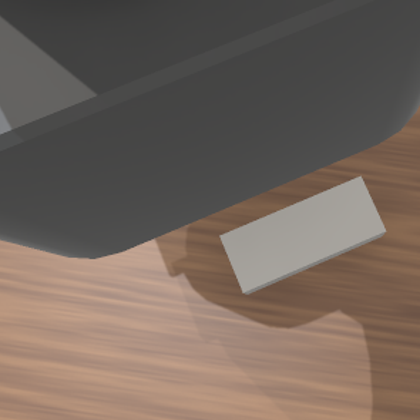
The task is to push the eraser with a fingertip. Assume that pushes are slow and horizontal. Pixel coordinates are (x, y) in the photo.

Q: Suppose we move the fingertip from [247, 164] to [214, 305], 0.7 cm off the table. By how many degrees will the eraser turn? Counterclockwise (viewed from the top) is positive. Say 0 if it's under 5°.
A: 33
